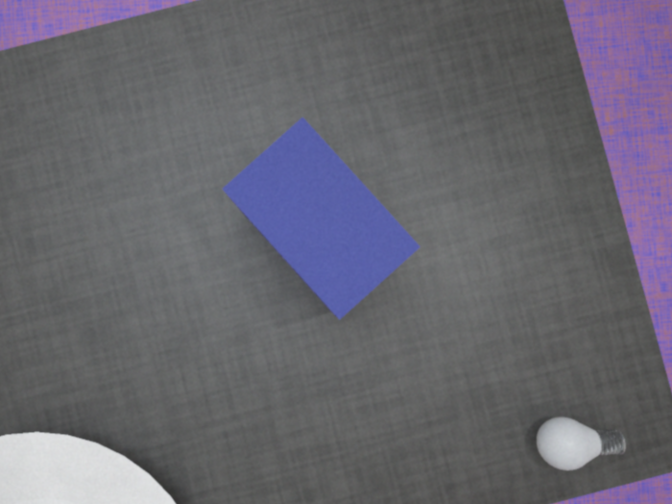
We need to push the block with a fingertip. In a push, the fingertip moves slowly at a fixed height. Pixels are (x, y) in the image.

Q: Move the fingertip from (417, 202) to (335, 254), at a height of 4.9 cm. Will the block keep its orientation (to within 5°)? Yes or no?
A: No
